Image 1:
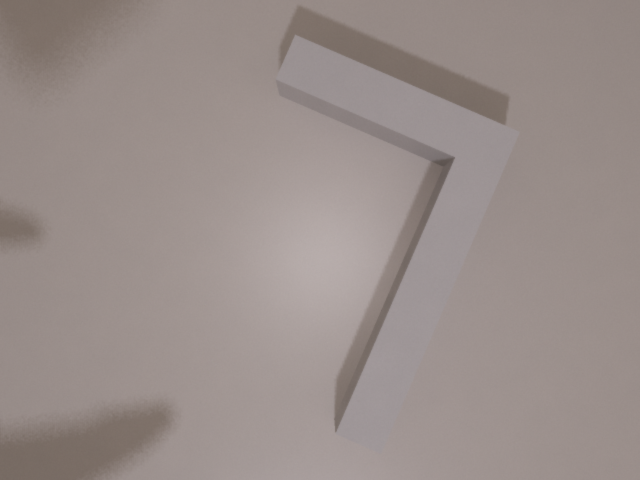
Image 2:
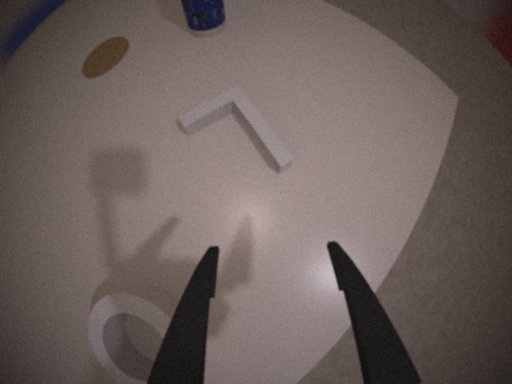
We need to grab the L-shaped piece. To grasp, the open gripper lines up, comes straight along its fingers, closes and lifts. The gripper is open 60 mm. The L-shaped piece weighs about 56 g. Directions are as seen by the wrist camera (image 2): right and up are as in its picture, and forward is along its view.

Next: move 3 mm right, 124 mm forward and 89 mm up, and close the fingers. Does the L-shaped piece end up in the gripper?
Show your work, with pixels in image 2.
Open fingertips: [240, 138] and [294, 137]
Their height above the table: 5 mm
Way in: clear.
The fingers overlap it by 31 mm from their tips.
Width at the pads: 26 mm
Once gripped, the pads press on it head-on.
Weight: about 56 g
Center of mass: [239, 122]
The pads can hold that.
Answer: Yes.

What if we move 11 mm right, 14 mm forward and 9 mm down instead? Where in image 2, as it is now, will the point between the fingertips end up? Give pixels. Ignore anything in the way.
[289, 254]

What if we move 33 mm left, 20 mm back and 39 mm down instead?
[210, 325]

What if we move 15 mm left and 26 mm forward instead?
[247, 237]

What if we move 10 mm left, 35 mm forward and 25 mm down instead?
[255, 268]

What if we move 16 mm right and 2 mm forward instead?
[302, 245]

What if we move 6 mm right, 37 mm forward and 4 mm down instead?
[278, 240]

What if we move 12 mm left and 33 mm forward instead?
[252, 235]

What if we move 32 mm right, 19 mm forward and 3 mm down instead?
[320, 242]
